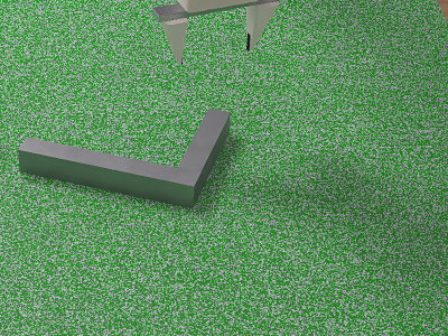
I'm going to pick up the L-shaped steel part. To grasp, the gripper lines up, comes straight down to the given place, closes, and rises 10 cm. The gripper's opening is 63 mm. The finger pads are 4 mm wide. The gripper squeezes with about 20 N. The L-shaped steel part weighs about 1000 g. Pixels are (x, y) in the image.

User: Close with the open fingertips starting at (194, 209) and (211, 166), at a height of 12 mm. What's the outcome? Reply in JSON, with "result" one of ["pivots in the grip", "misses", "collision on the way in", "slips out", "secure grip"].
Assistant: {"result": "collision on the way in"}
